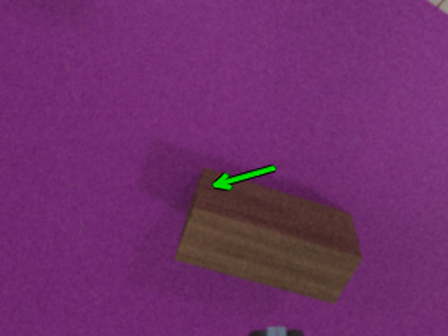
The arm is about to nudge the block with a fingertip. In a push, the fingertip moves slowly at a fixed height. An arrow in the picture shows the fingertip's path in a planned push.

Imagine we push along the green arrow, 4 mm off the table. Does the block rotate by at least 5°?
Yes
